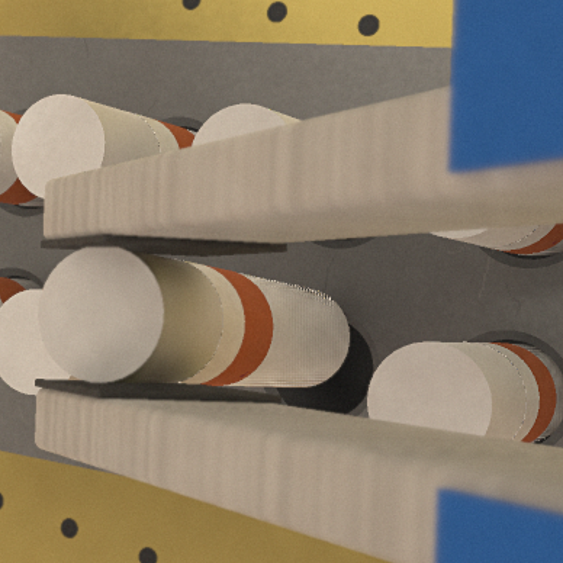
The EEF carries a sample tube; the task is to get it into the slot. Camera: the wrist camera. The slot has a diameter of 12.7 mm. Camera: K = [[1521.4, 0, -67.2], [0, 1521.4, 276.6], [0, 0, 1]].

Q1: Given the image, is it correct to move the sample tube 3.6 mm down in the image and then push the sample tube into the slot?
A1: No. Tilt the sample tube's rear end 3° away from the camera, pivoting on its tip. Then make that move, and guide it straight in.
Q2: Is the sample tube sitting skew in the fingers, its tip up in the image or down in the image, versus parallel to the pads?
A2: Down
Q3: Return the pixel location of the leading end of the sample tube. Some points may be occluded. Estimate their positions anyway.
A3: (301, 337)
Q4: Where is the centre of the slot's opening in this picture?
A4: (318, 367)
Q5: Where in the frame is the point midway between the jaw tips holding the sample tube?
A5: (120, 316)
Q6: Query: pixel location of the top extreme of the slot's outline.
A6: (317, 315)
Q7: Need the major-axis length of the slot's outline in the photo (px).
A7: 105 px
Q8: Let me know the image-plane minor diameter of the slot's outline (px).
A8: 101 px
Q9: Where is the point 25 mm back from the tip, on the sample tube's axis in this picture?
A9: (227, 328)
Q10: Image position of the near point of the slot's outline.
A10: (370, 367)
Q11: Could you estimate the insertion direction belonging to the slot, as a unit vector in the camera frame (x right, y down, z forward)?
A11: [0.55, 0.04, 0.83]
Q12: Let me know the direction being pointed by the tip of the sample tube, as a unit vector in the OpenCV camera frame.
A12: [0.51, 0.07, 0.85]
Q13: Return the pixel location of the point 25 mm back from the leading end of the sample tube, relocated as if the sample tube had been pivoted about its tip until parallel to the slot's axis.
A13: (217, 335)
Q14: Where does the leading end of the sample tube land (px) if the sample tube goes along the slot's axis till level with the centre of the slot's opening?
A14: (319, 337)
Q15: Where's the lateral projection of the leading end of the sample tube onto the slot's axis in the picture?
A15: (301, 368)
